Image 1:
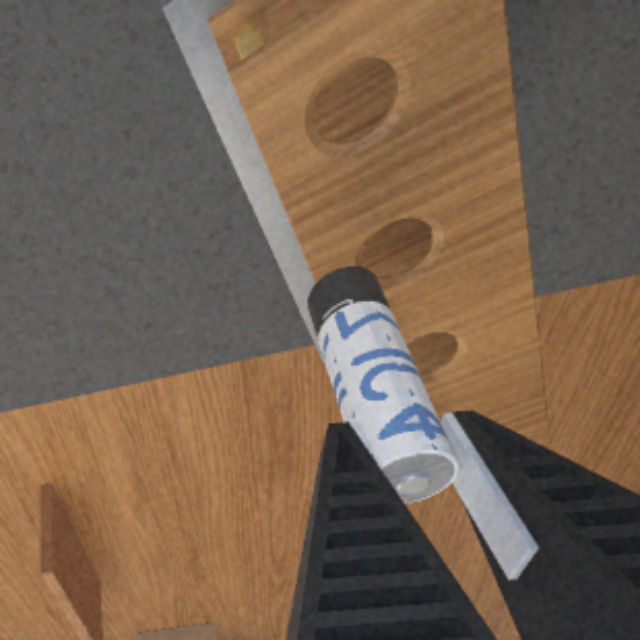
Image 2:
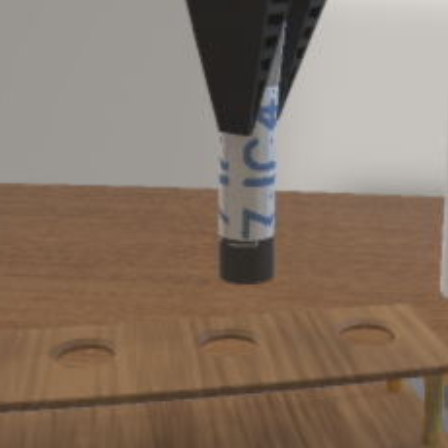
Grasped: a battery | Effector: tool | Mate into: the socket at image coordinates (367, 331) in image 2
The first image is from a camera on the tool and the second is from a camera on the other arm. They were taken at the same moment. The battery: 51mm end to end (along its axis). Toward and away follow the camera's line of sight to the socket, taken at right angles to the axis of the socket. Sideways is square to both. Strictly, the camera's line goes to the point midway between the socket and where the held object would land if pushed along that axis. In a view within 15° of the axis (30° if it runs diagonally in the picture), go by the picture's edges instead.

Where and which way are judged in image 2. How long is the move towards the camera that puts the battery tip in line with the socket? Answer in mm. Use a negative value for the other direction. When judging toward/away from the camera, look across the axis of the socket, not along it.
7.0

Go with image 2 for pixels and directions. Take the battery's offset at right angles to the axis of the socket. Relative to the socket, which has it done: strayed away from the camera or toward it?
away

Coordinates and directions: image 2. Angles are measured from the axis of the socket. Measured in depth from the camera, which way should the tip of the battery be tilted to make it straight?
Away from the camera

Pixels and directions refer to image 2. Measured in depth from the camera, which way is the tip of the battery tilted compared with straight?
Toward the camera
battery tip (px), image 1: (342, 294)
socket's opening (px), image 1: (356, 105)
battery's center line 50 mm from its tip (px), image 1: (411, 480)
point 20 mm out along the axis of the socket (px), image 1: (390, 159)
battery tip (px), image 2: (246, 277)
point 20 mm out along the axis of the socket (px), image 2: (369, 258)
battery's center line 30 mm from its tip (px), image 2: (247, 164)
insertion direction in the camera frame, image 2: [-0.06, 0.95, 0.30]
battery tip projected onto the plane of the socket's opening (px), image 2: (247, 320)
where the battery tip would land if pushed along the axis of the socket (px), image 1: (327, 260)

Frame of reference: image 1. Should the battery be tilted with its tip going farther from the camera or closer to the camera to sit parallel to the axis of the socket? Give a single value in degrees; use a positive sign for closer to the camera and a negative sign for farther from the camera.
1

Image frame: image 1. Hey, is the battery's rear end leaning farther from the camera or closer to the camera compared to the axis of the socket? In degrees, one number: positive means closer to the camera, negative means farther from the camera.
1
